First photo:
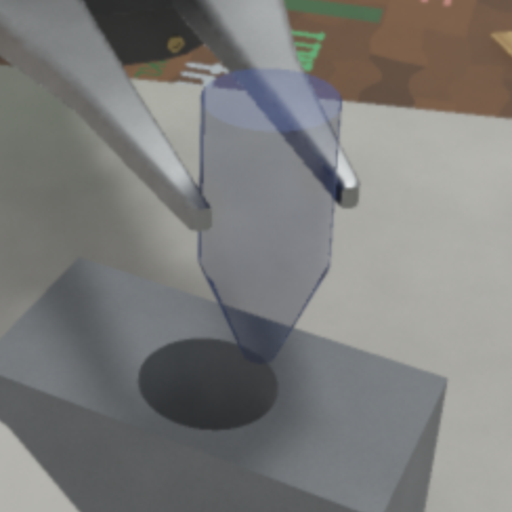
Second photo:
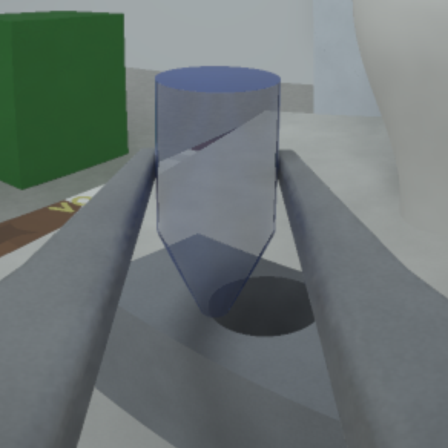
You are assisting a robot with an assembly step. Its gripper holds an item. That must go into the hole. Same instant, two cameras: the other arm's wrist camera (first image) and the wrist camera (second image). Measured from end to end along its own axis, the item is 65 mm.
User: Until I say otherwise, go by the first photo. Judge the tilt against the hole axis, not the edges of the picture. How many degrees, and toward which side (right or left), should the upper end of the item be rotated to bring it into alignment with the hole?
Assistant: 2° to the right
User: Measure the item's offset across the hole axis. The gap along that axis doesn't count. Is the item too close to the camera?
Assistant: No.
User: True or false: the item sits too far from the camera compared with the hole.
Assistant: True
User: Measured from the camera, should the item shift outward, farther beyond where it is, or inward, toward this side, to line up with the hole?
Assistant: Inward
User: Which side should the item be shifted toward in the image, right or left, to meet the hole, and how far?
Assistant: Left, 10.9 mm
